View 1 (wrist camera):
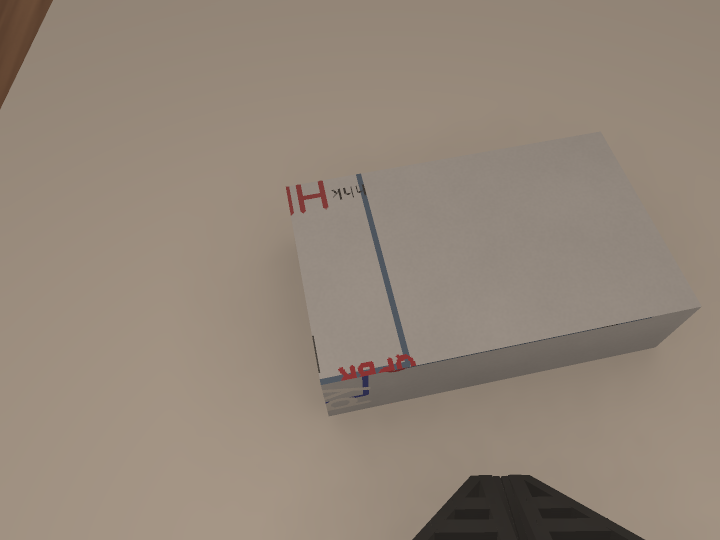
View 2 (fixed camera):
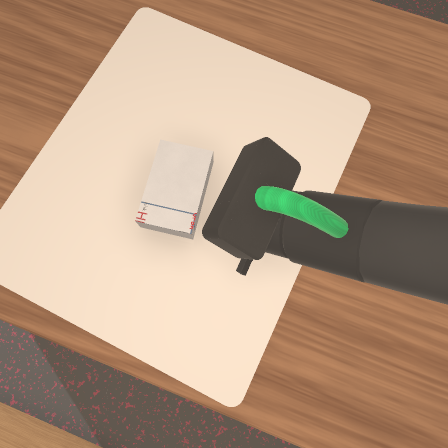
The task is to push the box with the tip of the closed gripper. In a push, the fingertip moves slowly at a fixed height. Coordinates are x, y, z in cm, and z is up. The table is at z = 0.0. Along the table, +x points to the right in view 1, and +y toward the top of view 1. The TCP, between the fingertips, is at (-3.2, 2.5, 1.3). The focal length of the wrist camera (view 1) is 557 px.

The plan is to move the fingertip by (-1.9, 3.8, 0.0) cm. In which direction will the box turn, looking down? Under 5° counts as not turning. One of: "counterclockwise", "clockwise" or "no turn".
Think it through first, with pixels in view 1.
The push goes from (498, 490) to (403, 328).
In view 1, it goes mostly up.
The center of mass is at (471, 267).
The push's line passes left of the center of mass.
Pushing up, left of the center of mass, turns it clockwise.
Answer: clockwise
